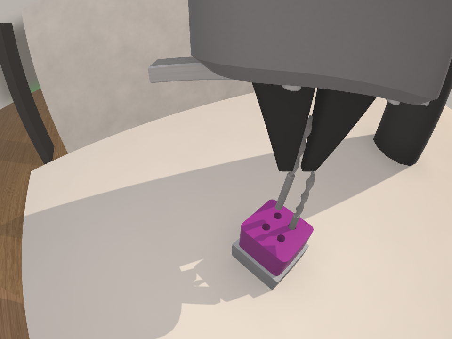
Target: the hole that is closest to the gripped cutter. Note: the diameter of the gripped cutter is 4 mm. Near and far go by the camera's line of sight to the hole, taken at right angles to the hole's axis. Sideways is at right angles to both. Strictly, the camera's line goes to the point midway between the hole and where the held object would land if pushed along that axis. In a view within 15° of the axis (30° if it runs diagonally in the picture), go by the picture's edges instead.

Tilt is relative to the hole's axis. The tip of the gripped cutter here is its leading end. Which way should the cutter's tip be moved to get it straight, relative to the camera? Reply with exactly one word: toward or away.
away
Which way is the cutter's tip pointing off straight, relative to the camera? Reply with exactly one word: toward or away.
toward
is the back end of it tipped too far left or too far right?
right
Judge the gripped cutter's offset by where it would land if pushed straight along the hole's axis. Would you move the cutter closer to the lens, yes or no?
No
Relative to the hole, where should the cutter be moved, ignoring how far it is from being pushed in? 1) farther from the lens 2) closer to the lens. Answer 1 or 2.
1
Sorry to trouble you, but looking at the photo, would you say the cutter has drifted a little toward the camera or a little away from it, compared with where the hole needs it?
toward
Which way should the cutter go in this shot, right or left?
It should go right.
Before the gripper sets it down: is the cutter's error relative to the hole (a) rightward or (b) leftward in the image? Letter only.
b
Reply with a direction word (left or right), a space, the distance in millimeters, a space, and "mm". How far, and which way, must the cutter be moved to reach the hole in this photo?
right 1.0 mm
